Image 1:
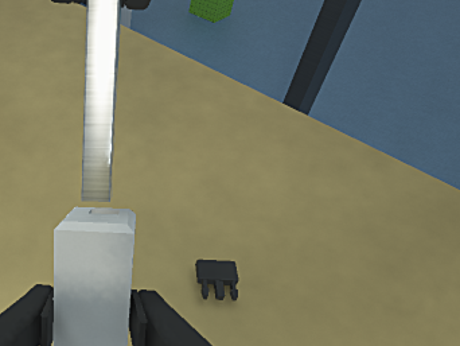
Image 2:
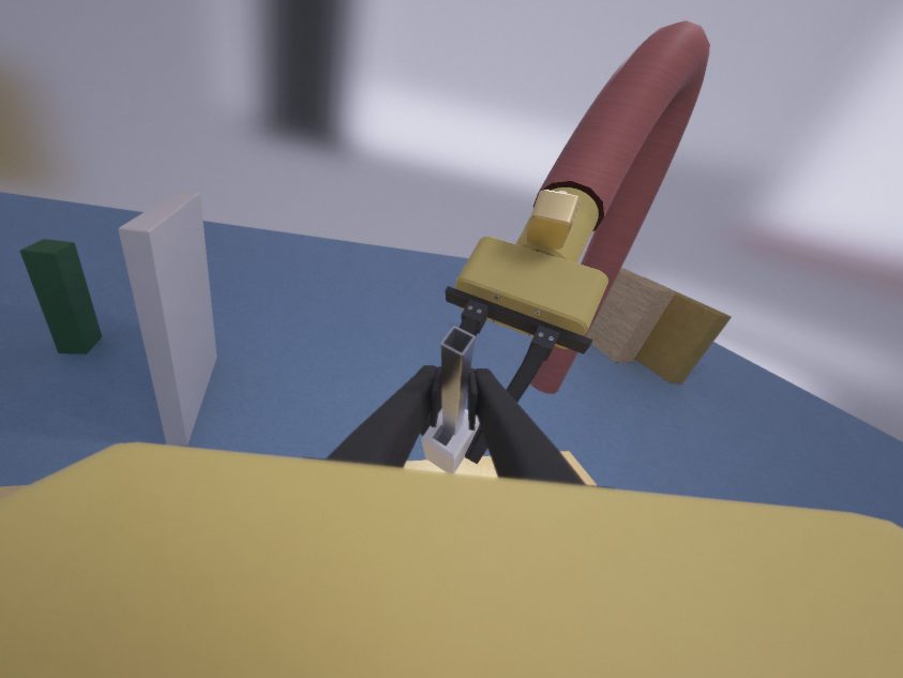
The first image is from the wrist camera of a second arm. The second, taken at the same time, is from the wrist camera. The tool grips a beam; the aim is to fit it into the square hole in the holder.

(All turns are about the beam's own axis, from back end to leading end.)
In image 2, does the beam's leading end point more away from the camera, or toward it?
away

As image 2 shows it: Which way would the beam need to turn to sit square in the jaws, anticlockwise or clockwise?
anticlockwise

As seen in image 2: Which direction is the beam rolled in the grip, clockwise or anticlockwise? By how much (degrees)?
28° clockwise

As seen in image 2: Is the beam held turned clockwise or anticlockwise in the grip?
clockwise
